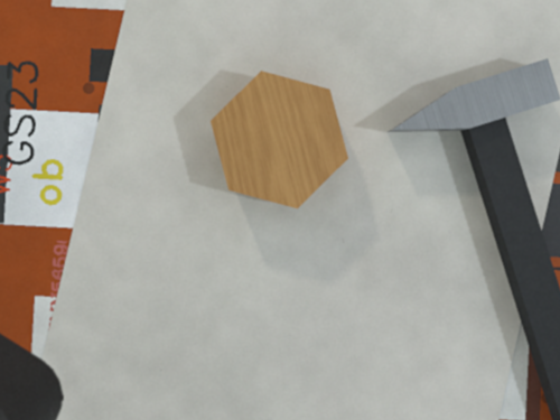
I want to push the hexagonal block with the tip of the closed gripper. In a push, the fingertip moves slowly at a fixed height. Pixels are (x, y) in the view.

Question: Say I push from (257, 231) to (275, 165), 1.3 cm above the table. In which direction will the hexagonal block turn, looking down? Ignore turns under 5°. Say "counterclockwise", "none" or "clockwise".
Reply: none
